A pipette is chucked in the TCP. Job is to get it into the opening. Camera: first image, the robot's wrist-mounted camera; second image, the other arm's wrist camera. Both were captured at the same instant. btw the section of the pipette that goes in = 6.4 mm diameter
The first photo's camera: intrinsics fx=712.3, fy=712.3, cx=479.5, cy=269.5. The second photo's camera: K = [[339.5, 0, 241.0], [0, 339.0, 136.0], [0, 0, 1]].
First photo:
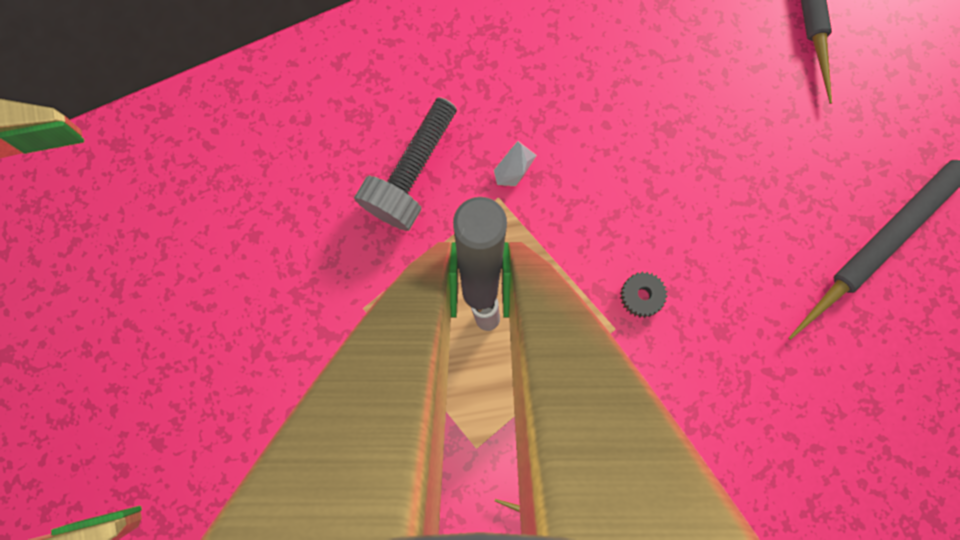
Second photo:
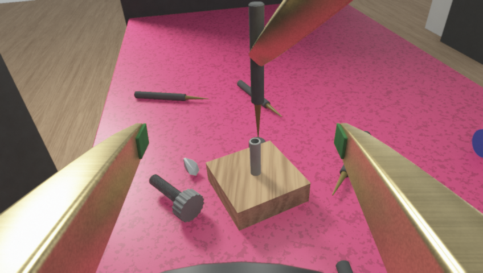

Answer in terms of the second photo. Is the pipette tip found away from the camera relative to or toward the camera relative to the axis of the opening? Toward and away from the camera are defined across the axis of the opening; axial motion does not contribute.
toward
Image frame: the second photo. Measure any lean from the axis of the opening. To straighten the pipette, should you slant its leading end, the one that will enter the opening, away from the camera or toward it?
away
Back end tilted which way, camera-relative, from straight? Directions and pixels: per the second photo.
Away from the camera.
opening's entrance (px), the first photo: [484, 303]
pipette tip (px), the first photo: [479, 310]
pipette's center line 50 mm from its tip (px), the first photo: [479, 282]
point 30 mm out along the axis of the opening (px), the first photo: [480, 289]
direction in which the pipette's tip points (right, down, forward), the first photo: [0.00, 0.21, 0.98]
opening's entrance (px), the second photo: [254, 141]
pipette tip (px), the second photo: [258, 136]
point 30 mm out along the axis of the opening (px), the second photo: [254, 113]
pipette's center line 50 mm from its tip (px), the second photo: [257, 85]
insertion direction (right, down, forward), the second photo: [0.04, 0.80, 0.59]
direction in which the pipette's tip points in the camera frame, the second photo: [0.04, 0.83, 0.55]
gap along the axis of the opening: 6 mm
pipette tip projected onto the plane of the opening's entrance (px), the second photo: [258, 142]
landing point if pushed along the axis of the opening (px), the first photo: [480, 312]
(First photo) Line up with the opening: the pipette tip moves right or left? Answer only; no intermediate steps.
right
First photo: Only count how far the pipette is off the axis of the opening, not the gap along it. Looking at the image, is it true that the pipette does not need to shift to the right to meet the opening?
No
